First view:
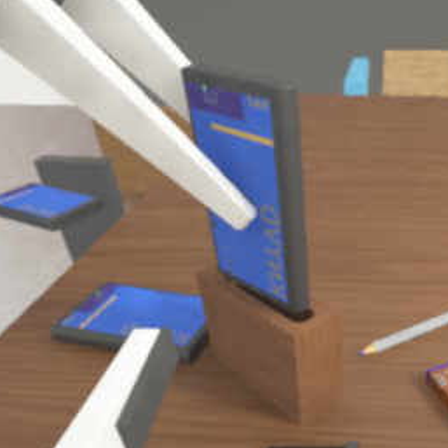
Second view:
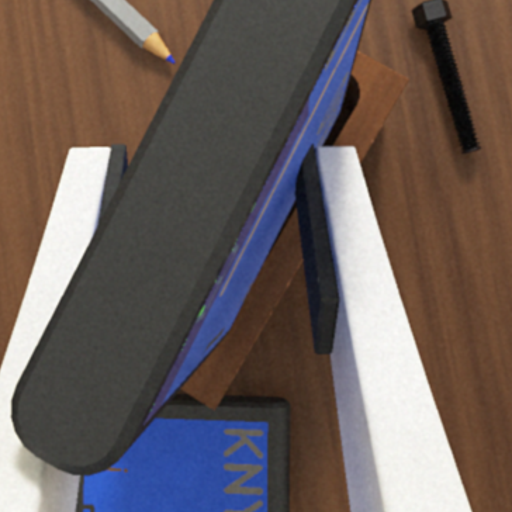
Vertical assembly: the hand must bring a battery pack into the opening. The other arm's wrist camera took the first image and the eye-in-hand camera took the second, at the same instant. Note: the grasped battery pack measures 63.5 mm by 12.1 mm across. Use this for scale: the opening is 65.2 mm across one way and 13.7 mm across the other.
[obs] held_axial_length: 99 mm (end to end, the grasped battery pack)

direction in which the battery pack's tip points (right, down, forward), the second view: [0.11, 0.09, 0.99]

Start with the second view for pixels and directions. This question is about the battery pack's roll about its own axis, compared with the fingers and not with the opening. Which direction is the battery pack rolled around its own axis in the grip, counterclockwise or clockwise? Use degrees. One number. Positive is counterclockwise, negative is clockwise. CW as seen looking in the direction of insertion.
-27
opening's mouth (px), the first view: (267, 294)
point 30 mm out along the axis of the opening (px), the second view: (260, 183)
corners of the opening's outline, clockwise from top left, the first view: (220, 276), (240, 267), (319, 314), (298, 325)
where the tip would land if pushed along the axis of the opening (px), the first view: (262, 291)
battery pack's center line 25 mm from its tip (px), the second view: (253, 201)
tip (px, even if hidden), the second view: (260, 207)
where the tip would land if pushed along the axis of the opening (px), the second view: (261, 208)

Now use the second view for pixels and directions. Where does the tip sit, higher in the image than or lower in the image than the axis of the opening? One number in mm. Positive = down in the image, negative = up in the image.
3.0

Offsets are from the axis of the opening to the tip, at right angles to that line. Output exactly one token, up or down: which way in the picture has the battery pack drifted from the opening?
down
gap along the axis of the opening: 2.3 mm
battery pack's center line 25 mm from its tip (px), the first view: (256, 244)
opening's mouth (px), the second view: (268, 194)
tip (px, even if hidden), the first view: (262, 288)
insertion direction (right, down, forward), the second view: [0.11, 0.10, 0.99]
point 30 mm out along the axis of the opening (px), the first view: (261, 241)

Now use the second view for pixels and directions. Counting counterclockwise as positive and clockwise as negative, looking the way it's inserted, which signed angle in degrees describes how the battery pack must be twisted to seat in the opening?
-4°
